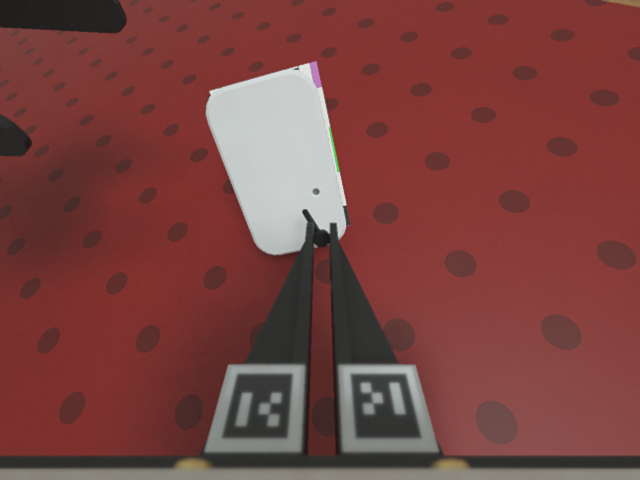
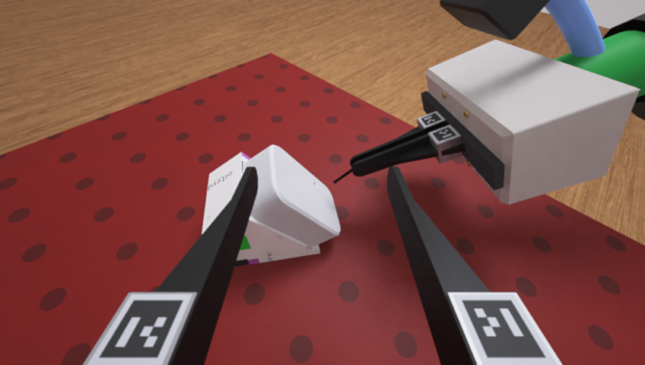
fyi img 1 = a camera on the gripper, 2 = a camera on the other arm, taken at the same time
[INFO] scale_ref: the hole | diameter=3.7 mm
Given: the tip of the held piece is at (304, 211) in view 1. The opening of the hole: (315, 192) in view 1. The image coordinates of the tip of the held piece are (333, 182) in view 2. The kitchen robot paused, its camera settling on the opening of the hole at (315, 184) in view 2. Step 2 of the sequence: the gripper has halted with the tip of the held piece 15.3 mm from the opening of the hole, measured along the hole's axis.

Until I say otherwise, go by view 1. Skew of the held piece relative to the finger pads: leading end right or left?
Left
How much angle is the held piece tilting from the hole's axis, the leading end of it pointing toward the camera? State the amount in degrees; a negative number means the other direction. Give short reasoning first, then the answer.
Leading end at (304, 211)
20 mm back along its center line: (317, 232)
If it were straight, that would be at (302, 229)
The difference has a component of 2.8 px away from the camera
At about 2.2 px/mm, that's 2.8 / 2.2 = 1.3 mm
Its rear end leans asin(1.3 / 20) = 4° that way, so its leading end points toward the camera
Final answer: +4
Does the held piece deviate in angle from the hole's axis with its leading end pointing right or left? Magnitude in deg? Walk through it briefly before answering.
Leading end at (304, 211)
20 mm back along its center line: (317, 232)
If it were straight, that would be at (302, 229)
The difference has a component of 16.0 px right
At about 2.43 px/mm, that's 16.0 / 2.43 = 6.6 mm
Its rear end leans asin(6.6 / 20) = 19° that way, so its leading end points left
Final answer: Left, 19°
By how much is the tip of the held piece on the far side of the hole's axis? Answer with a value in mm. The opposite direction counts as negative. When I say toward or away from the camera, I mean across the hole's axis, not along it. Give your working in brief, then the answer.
View 1: leading end at (304, 211), hole at (315, 192)
View 2: leading end at (333, 182), hole at (315, 184)
Let g be the gap along the axis, d the offset away from view 1's camera, and s the offset to the right in view 1
s ≈ -4.4 mm
In view 1 it looks 9.2 mm out along the axis: 0.3 g + 0.95 d + 0.05 s = 9.2
In view 2 it looks 13.8 mm out along the axis: 0.94 g + 0.17 d + 0.3 s = 13.8
Solving: g = 15.2 mm, d = 5.1 mm
Final answer: +5.1
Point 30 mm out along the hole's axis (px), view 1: (314, 214)
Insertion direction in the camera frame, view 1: [0.00, -0.45, 0.89]
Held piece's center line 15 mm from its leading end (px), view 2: (348, 172)
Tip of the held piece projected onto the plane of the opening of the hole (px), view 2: (318, 191)
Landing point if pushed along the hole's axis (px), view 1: (306, 200)
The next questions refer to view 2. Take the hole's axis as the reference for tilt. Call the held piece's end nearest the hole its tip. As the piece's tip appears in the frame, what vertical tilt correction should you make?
Tip tilted up
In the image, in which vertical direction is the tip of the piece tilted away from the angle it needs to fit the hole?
Down
